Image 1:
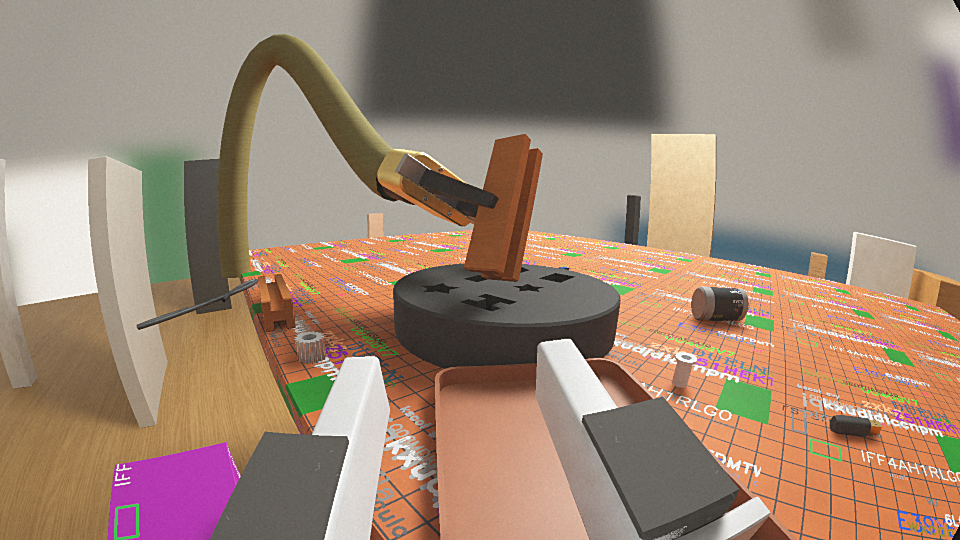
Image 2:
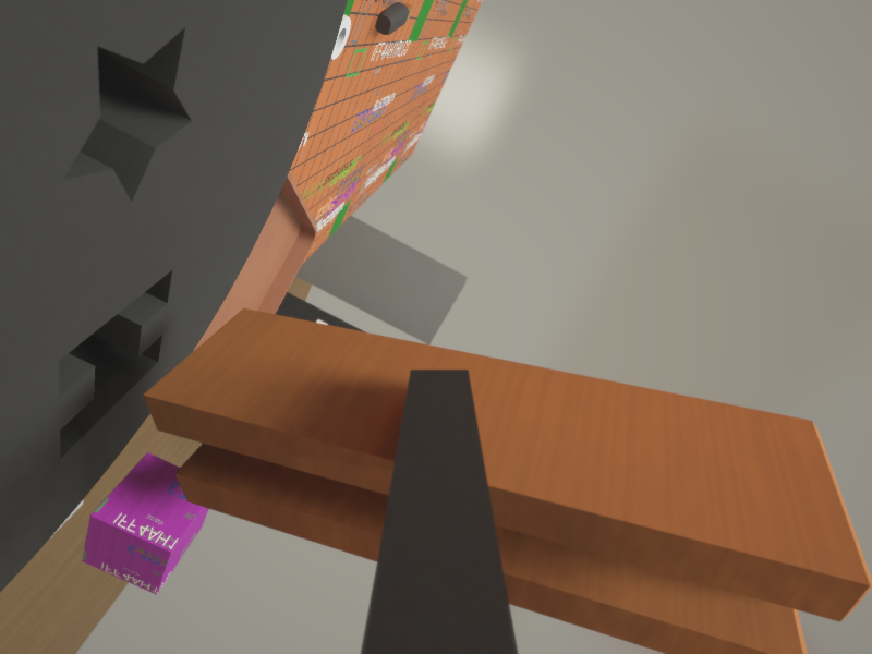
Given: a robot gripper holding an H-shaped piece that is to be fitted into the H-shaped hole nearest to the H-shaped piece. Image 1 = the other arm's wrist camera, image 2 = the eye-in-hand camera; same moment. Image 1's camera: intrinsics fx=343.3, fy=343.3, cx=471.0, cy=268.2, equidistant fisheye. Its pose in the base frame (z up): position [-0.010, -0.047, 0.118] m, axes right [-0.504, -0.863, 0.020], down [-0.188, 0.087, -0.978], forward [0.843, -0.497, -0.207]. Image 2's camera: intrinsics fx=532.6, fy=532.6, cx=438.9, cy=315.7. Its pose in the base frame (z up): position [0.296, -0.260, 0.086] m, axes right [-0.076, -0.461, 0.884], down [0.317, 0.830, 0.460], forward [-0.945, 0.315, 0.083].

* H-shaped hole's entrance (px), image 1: [488, 301]
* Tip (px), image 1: [491, 275]
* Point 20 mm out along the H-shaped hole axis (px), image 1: [489, 276]
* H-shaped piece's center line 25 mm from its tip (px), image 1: [498, 244]
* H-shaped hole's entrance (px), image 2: [118, 361]
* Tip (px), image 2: [211, 400]
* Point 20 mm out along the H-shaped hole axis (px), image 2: [204, 403]
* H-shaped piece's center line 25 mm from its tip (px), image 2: [313, 426]
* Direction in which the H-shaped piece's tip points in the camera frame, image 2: [-0.95, -0.17, 0.26]
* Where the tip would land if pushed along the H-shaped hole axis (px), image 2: [122, 357]
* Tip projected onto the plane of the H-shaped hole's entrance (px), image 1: [490, 302]
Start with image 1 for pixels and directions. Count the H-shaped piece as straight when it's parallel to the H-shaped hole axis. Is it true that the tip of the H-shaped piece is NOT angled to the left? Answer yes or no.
no
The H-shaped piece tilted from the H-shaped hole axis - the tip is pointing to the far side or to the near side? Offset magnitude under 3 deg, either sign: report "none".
Near side
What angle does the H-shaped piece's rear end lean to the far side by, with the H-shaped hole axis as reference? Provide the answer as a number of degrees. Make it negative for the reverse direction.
+24
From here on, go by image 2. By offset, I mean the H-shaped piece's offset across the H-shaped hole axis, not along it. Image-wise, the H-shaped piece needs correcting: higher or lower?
Lower
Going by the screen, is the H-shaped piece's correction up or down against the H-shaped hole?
The correction is down on the screen.
